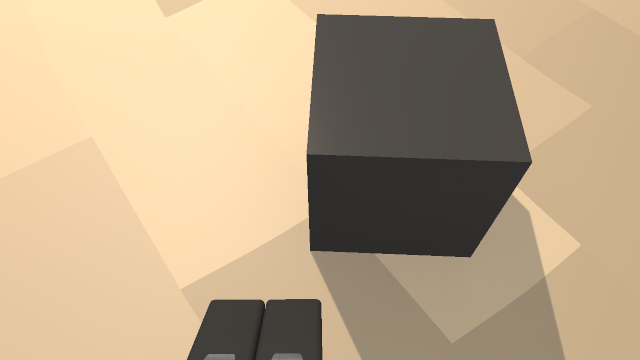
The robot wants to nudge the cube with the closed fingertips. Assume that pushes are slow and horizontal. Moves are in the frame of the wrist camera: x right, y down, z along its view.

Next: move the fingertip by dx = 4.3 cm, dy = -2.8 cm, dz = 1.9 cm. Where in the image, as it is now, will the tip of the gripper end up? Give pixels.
(459, 172)

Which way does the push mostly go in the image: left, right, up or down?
right

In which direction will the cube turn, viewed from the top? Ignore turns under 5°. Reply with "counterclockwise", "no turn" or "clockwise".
counterclockwise

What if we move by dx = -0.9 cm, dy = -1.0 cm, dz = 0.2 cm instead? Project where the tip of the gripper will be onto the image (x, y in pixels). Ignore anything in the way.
(222, 262)
